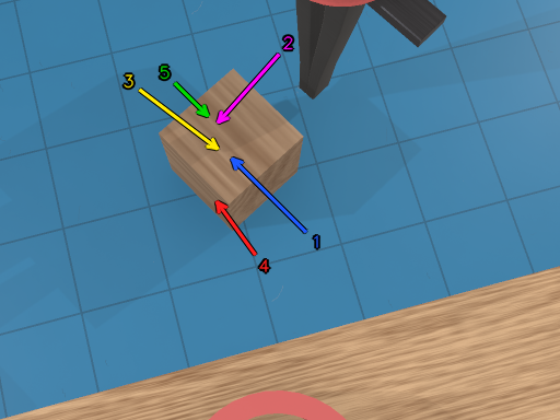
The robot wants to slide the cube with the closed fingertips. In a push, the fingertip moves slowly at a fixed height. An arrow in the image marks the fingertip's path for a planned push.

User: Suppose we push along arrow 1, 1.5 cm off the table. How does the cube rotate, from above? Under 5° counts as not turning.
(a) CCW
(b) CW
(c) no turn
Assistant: c
